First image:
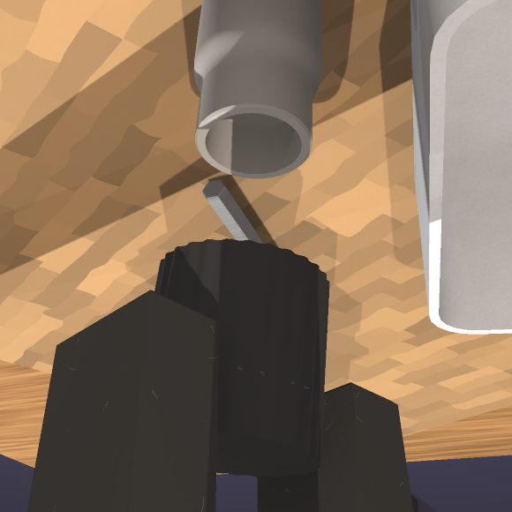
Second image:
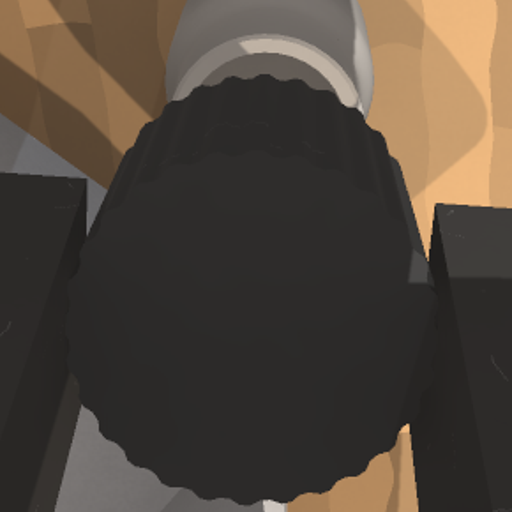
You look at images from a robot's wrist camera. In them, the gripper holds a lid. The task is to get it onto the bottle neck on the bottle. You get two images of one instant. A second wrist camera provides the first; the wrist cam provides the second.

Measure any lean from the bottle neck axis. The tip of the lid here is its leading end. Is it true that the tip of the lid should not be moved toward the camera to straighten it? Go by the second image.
No
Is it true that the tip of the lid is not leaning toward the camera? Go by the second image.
Yes
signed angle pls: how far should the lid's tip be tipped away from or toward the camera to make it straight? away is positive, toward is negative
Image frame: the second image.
-5°
